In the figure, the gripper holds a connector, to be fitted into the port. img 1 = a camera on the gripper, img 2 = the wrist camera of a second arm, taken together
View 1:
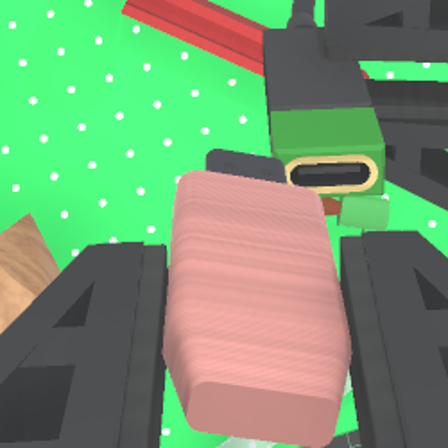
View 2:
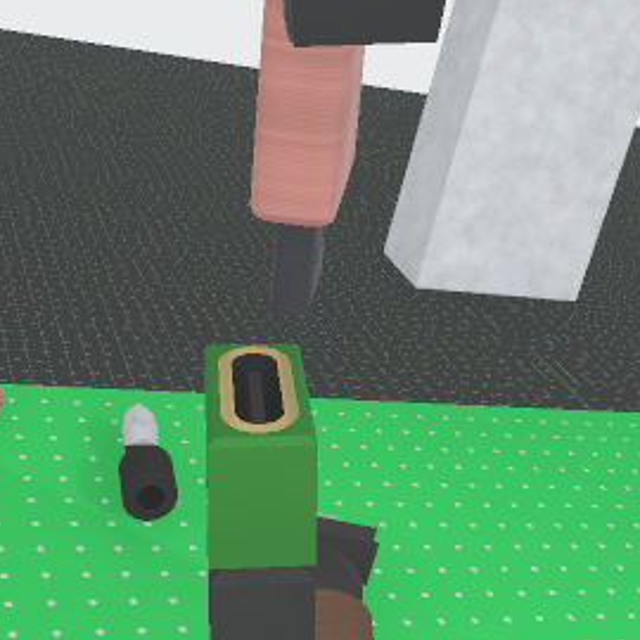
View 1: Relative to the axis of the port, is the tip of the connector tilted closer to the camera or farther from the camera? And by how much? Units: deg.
farther, 4°

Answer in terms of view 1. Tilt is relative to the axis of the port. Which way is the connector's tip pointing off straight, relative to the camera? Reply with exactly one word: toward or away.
away

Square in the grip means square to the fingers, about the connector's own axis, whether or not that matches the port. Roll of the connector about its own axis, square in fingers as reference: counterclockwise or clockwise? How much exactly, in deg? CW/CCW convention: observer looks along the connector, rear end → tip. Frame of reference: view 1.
clockwise, 13°

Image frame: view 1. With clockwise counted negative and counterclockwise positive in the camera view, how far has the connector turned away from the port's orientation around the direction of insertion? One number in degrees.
-13°

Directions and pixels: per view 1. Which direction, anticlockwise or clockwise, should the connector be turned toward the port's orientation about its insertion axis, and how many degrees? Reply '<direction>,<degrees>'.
anticlockwise,13

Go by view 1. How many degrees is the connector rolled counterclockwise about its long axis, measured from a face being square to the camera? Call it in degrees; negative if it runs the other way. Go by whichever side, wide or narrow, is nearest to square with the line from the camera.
-15

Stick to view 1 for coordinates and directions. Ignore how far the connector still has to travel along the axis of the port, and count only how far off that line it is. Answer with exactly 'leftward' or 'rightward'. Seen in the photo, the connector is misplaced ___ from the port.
leftward

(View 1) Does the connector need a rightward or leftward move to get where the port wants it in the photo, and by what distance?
Rightward, 8.7 mm

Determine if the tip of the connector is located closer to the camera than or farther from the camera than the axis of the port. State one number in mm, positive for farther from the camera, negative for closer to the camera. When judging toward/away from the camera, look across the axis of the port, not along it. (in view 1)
-3.9

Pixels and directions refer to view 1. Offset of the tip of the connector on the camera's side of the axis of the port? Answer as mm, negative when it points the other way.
+3.9

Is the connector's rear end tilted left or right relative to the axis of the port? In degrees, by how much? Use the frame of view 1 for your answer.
right, 1°
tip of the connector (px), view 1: (245, 163)
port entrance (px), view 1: (330, 174)
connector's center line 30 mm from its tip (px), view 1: (261, 388)
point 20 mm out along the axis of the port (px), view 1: (358, 315)
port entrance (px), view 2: (256, 386)
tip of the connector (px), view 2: (296, 289)
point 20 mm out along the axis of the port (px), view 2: (256, 47)
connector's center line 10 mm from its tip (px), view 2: (308, 142)
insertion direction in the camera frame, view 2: [0.00, 0.95, 0.32]
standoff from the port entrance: 2.1 mm
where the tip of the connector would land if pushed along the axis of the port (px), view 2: (296, 318)
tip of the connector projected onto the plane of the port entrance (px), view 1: (244, 151)
